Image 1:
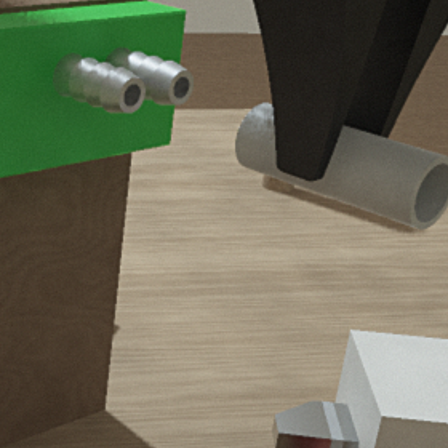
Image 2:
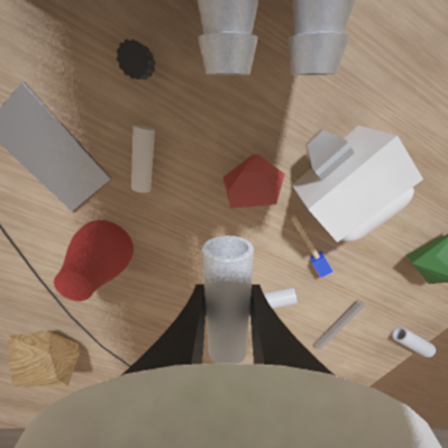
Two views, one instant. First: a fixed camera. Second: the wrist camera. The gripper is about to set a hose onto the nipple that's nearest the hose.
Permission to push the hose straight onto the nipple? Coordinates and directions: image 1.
Yes. It's lined up and straight, so slide it straight on.
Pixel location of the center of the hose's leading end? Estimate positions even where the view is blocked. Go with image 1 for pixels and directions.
(257, 135)
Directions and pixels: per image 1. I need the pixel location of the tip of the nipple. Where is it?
(132, 95)
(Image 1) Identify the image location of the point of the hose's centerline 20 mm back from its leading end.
(324, 157)
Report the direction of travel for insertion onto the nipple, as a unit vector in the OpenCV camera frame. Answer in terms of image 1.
[-0.59, -0.37, 0.71]
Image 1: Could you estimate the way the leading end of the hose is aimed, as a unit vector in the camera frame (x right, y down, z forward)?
[-0.59, -0.37, 0.71]
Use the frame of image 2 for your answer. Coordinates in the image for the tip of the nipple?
(227, 74)
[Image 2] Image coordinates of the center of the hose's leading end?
(227, 247)
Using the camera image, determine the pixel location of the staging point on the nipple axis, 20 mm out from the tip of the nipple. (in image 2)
(227, 168)
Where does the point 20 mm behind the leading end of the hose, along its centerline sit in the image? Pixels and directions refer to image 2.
(227, 296)
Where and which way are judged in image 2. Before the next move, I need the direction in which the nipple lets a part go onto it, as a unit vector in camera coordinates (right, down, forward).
[0.00, -0.83, -0.55]
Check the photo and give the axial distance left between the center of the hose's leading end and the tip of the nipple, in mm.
43.5
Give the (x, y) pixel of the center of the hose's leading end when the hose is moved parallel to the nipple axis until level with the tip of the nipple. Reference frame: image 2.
(227, 74)
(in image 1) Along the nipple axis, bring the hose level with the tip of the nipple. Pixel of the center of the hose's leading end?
(132, 95)
